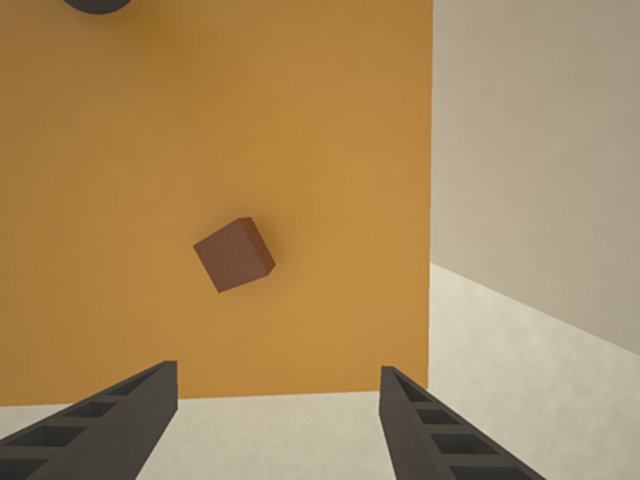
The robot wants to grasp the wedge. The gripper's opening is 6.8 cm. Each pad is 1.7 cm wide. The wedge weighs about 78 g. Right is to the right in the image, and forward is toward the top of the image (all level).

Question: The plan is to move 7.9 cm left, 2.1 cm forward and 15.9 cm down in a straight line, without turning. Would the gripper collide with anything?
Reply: Yes
